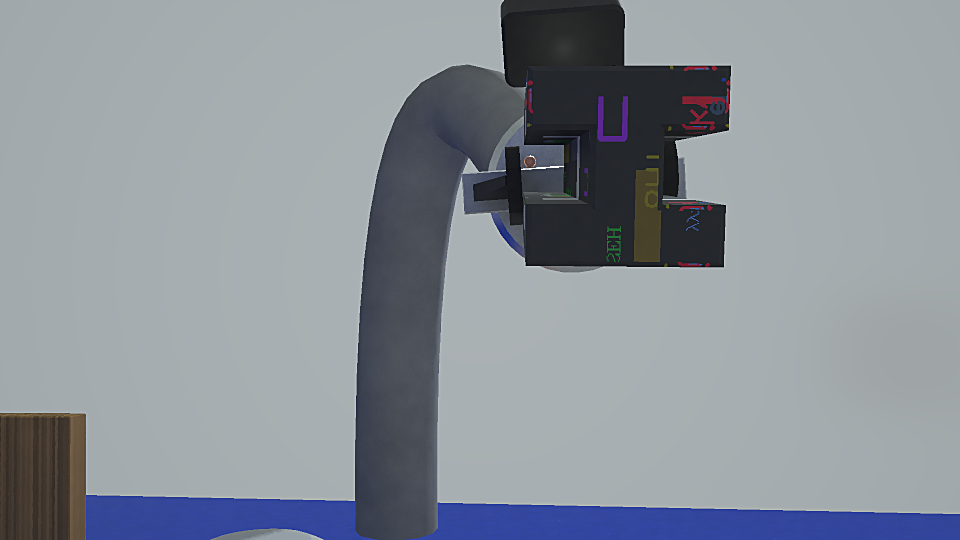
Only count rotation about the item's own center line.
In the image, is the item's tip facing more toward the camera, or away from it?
toward
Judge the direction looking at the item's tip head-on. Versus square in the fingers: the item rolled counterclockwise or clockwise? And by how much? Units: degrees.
clockwise, 4°
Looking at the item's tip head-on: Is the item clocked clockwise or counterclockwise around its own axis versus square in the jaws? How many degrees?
clockwise, 4°
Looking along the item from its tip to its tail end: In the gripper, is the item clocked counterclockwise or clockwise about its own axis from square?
clockwise
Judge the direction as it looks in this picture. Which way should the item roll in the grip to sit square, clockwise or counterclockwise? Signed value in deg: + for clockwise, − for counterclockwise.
-4
